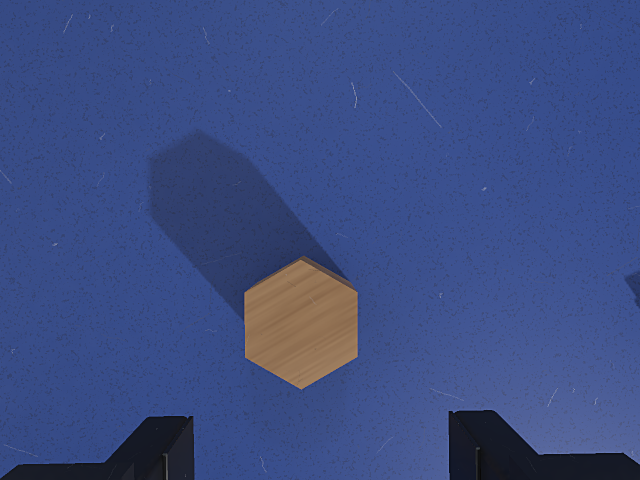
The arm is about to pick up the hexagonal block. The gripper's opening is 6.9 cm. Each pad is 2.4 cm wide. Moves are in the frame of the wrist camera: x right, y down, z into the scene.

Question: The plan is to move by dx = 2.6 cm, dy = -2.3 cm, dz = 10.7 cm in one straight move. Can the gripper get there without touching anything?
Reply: No.

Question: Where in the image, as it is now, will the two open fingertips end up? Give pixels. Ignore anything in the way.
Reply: (303, 310) and (436, 308)

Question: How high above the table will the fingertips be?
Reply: 0.9 cm

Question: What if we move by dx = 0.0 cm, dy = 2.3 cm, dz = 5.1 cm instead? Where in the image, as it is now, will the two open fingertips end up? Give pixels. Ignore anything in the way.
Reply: (232, 452) and (409, 448)

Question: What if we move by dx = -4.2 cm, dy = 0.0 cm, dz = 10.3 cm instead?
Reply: (171, 357) and (307, 355)

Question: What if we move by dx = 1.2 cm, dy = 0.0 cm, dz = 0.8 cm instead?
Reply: (243, 444) and (480, 439)

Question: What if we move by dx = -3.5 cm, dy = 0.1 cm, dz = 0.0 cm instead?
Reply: (63, 463) and (318, 458)
